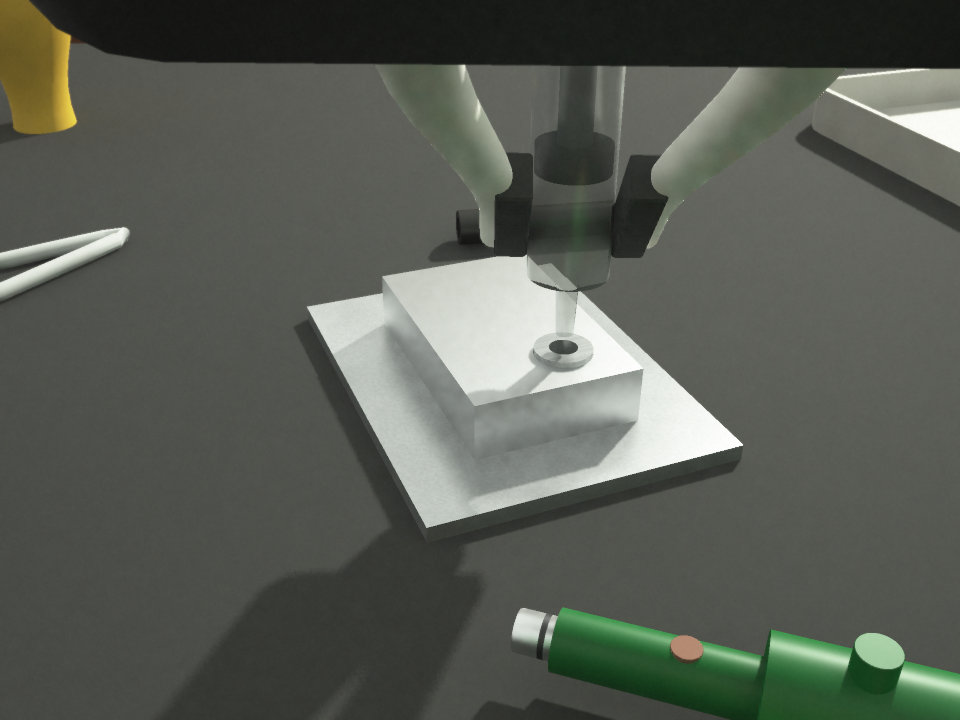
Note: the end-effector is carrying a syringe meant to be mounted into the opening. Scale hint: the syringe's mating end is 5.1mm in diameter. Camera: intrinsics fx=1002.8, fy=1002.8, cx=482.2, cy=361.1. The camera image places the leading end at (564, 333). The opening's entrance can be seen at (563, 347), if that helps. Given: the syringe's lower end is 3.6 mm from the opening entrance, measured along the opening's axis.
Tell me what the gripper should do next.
It's lined up and straight, so slide it straight in.
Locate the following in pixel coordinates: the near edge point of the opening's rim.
(563, 354)
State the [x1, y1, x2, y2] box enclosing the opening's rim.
[548, 339, 578, 354]
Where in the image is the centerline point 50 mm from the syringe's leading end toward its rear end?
(576, 112)
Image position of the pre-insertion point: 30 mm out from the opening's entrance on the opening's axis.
(570, 223)
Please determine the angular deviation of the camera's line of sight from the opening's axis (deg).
59.5 deg
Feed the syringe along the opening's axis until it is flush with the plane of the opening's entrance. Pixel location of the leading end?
(563, 346)
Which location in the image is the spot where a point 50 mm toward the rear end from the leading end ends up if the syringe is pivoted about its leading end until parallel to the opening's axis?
(576, 113)
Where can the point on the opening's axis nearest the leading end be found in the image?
(564, 333)
